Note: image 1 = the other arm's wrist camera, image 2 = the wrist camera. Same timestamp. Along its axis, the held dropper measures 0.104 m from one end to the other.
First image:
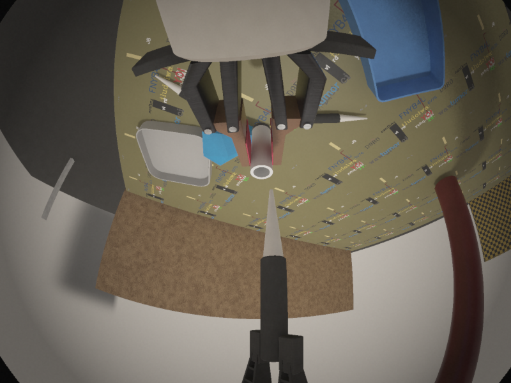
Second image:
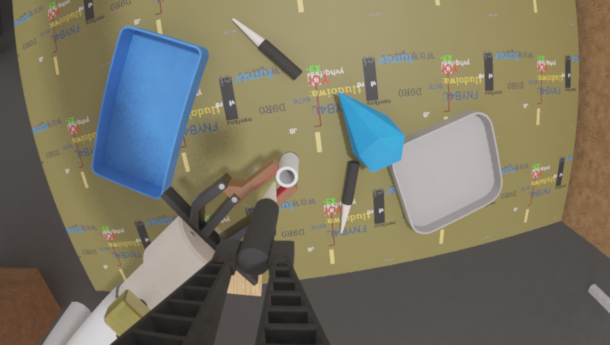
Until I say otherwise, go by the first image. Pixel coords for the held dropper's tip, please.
(271, 190)
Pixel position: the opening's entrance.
(261, 172)
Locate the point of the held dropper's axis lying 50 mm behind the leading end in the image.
(273, 265)
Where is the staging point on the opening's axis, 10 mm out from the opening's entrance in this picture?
(261, 183)
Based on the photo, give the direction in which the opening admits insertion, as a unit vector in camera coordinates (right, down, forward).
[0.00, -0.84, 0.54]
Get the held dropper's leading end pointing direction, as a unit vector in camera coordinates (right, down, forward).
[0.00, -0.84, 0.54]
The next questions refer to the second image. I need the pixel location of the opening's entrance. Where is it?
(287, 177)
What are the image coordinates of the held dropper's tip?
(274, 183)
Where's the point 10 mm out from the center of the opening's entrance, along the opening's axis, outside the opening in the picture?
(286, 181)
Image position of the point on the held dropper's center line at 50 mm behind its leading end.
(266, 211)
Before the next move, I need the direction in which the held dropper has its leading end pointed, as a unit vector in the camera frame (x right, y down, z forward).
[0.00, -0.30, 0.95]
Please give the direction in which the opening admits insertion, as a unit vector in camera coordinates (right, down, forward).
[0.00, -0.30, 0.95]
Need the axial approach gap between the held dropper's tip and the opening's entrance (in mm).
19.6 mm
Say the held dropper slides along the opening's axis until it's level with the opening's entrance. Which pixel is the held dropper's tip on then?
(276, 175)
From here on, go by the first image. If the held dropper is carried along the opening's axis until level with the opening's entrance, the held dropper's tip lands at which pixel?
(270, 167)
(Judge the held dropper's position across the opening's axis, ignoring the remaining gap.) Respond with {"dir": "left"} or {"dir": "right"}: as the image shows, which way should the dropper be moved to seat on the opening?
{"dir": "left"}
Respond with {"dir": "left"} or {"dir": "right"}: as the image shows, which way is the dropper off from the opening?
{"dir": "right"}
